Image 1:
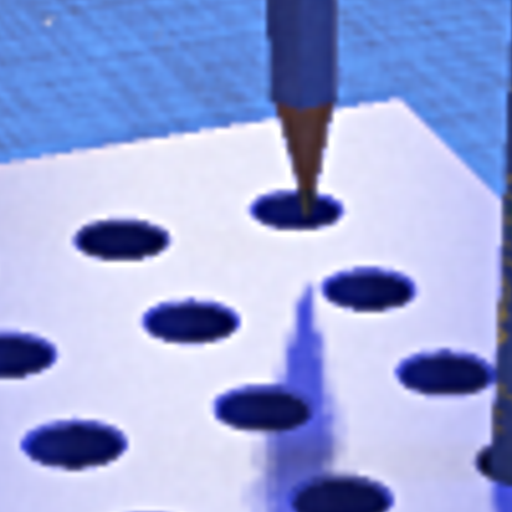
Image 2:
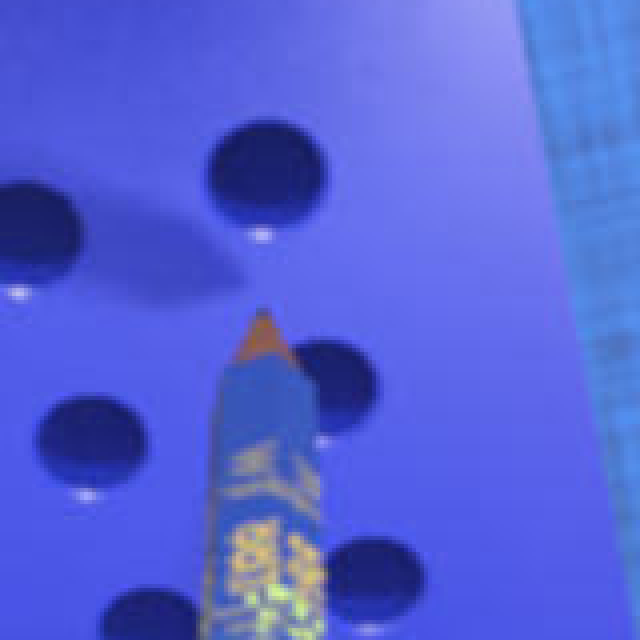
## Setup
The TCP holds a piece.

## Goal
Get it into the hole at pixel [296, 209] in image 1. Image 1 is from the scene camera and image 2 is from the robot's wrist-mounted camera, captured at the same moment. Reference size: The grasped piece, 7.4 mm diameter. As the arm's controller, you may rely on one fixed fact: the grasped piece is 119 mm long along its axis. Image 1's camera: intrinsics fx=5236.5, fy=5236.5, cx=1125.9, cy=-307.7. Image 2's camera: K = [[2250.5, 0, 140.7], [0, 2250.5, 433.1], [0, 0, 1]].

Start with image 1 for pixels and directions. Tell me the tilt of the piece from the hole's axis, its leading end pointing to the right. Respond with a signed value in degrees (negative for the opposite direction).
3.2
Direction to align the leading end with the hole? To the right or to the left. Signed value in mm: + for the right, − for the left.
-1
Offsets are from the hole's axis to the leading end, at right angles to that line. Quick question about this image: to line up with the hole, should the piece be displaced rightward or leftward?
It should be displaced leftward.
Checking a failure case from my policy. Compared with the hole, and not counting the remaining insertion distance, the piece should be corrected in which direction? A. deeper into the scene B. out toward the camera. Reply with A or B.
A
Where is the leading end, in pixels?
x=308, y=215
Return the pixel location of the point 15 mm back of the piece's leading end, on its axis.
x=304, y=77
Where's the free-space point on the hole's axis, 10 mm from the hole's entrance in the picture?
x=299, y=119
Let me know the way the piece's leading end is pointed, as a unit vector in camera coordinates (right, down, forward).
[-0.03, 0.93, 0.37]
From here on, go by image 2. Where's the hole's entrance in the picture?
x=265, y=179
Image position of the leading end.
x=263, y=310
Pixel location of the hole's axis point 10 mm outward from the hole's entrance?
x=273, y=237
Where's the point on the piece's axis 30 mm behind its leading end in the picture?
x=262, y=529
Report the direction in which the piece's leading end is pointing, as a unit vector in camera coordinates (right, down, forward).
[0.05, -0.49, 0.87]
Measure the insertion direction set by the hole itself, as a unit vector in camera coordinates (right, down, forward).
[-0.01, -0.49, 0.87]
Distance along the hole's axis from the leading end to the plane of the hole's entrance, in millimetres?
4 mm
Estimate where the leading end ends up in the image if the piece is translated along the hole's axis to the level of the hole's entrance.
x=260, y=288
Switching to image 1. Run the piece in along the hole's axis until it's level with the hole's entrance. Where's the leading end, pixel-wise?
x=306, y=250
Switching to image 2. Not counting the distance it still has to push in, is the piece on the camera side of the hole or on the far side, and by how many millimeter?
On the far side, 9 mm.
